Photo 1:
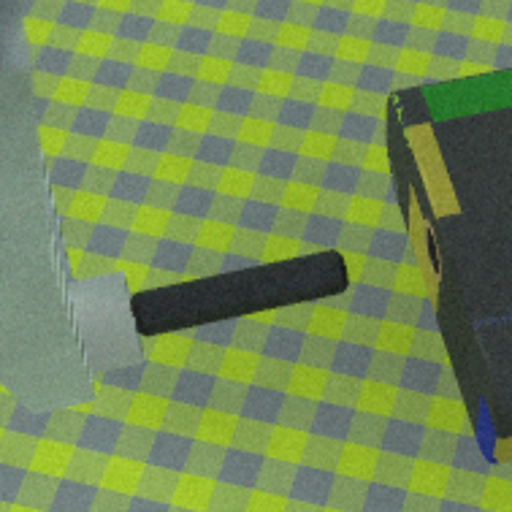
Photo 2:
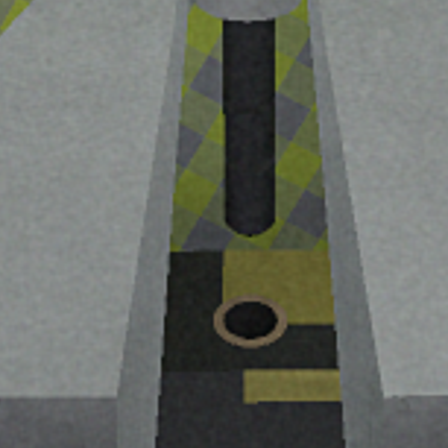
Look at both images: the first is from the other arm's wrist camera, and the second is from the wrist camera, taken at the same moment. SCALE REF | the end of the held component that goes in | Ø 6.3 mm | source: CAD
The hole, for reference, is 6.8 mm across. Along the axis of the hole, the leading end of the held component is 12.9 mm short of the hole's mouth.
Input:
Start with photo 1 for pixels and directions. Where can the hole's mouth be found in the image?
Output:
(432,250)
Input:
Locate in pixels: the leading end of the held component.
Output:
(345,269)
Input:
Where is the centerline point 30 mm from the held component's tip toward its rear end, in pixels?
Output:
(134,316)
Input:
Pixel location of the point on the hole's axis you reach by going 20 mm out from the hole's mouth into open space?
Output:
(296,280)
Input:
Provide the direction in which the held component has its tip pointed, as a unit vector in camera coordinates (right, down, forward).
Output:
[0.96, -0.23, 0.16]
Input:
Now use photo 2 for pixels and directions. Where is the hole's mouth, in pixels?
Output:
(250,320)
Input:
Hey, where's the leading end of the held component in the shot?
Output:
(250,225)
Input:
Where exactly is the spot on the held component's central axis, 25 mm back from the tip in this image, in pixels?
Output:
(248,34)
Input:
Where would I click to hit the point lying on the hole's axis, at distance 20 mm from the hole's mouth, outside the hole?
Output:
(249,171)
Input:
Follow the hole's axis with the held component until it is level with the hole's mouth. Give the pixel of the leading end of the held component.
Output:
(250,320)
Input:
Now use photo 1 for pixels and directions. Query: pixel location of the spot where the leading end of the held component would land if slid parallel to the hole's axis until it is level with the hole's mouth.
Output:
(432,250)
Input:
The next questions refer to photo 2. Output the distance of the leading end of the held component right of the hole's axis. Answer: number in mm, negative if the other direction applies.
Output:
0.0
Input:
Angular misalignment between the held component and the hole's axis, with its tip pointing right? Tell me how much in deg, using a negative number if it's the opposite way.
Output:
0
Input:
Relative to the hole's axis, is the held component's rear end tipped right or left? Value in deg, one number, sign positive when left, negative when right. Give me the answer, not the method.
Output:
0
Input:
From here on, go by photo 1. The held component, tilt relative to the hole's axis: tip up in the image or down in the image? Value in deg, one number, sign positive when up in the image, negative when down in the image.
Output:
0
